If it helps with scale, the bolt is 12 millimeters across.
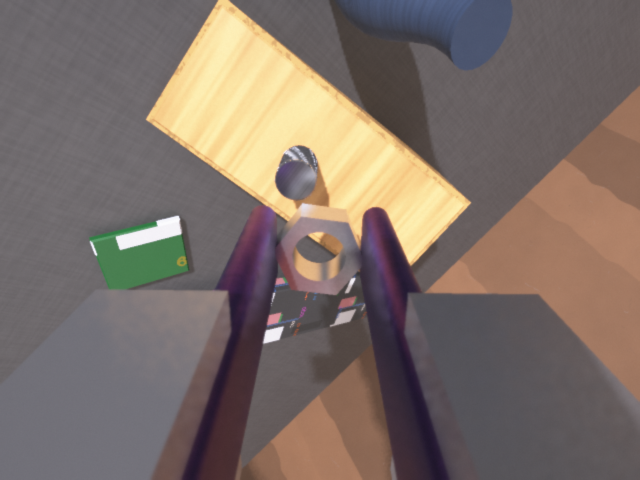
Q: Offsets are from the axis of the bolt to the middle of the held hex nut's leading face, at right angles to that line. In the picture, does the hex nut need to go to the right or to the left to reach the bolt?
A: It needs to go to the left.
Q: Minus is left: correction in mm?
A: -7.8 mm
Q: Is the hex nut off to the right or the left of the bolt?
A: It's off to the right.
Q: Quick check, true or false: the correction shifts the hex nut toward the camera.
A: True
